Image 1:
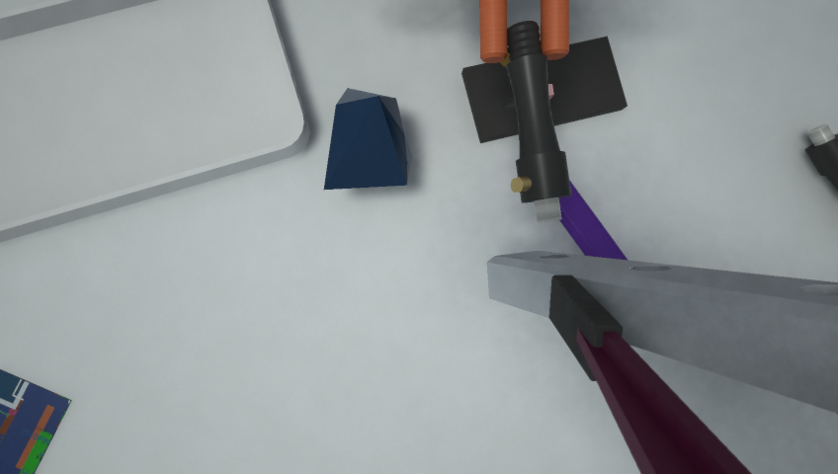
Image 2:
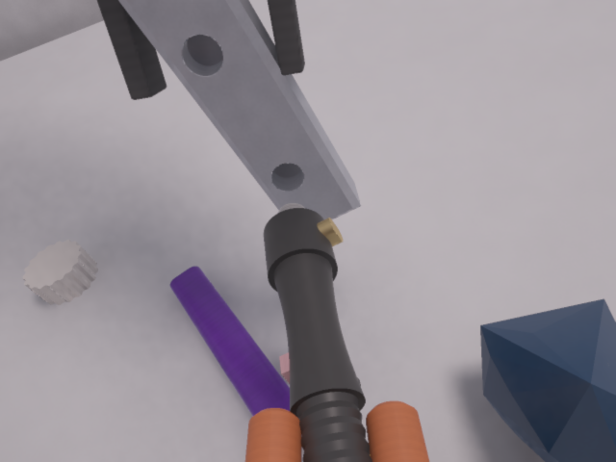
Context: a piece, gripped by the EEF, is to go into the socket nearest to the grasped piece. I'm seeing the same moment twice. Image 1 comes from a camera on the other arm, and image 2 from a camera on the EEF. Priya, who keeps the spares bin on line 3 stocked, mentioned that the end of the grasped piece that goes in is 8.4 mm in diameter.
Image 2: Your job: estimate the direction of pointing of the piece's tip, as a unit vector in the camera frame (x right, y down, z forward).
[-0.15, -0.66, 0.73]
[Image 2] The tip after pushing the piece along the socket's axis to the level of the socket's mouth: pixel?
[290, 190]
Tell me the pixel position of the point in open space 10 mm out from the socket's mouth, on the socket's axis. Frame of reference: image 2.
[289, 197]
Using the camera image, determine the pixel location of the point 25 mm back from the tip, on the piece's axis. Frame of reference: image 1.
[539, 149]
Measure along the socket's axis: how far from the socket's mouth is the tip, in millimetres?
11.7 mm
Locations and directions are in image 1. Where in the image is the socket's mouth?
[554, 256]
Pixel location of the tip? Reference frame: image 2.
[291, 214]
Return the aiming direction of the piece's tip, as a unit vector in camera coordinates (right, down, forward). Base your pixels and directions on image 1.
[0.14, 0.99, 0.00]
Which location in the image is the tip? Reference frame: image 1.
[549, 221]
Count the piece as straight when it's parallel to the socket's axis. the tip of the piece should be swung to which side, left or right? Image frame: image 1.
left
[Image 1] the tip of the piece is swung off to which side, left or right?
right
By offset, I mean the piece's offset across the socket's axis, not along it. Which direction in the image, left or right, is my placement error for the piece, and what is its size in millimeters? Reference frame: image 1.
Left, 1.1 mm
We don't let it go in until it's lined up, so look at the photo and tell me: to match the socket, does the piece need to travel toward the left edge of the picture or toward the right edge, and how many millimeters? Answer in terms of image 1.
Toward the right edge, 1.1 mm
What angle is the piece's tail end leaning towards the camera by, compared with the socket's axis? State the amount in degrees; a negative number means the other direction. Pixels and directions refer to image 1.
-2.3
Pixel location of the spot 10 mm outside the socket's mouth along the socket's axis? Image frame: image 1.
[553, 226]
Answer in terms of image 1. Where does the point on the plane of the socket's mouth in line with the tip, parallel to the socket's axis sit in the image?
[551, 255]
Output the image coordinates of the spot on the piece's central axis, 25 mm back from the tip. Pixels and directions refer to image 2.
[304, 282]
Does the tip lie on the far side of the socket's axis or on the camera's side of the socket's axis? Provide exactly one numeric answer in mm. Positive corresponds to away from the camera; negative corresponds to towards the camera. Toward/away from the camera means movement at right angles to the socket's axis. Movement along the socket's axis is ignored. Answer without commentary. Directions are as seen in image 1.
+4.4
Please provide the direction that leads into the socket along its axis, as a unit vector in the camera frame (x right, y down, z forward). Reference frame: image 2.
[-0.07, -0.63, 0.77]
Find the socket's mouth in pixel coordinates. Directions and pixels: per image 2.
[287, 177]
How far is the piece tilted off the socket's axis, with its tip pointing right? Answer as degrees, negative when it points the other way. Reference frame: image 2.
-4.2
